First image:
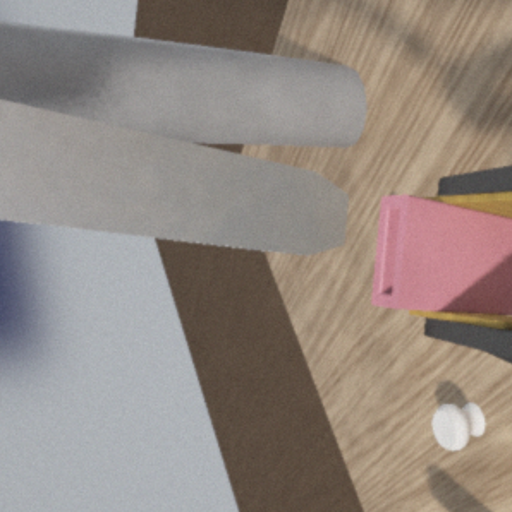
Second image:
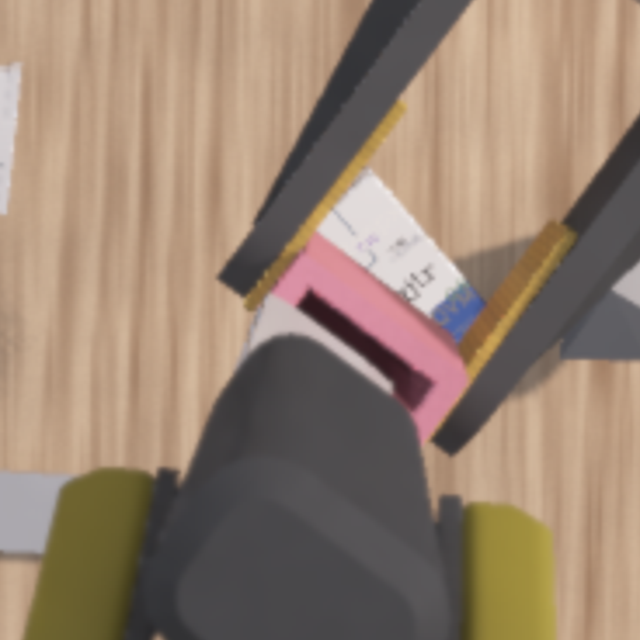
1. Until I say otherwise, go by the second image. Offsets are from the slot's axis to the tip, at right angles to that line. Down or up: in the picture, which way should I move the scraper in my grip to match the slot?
down

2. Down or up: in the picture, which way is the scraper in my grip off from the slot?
up

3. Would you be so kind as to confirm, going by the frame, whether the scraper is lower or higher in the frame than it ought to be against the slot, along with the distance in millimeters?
Higher, 3.2 mm

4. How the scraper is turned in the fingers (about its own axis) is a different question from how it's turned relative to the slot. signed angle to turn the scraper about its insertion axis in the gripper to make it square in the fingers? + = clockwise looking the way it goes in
-31°

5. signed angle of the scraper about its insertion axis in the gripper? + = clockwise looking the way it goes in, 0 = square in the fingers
+31°

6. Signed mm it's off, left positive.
4.0 mm

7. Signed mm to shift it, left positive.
-4.0 mm

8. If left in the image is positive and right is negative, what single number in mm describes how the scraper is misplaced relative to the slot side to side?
+4.0 mm
